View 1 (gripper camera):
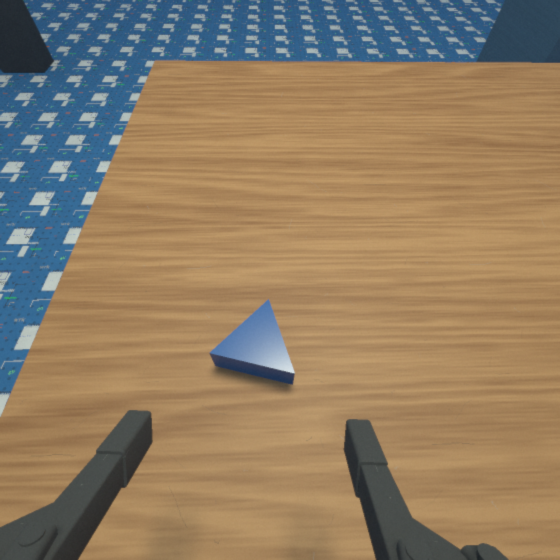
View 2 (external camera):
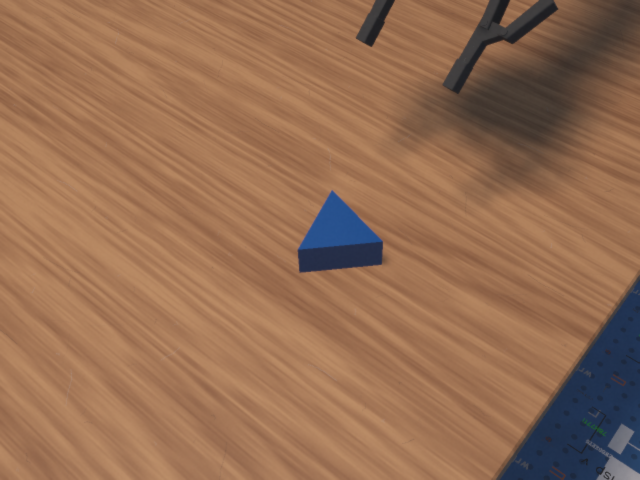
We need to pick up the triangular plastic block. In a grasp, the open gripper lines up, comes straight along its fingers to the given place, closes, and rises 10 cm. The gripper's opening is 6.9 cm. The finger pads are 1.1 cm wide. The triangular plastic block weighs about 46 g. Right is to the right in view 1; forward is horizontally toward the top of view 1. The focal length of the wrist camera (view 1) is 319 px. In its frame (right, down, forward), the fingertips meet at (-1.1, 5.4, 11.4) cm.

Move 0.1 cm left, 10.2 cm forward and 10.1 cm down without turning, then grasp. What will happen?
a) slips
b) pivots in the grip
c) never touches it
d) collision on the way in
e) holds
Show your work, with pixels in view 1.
Open fingertips: (219, 310) and (305, 313)
Their height above the table: 2.8 cm
Way in: clear.
The fingers overlap it by 0.6 cm from their tips.
They meet a corner or a slope.
That's too steep for friction to hold.
Answer: a
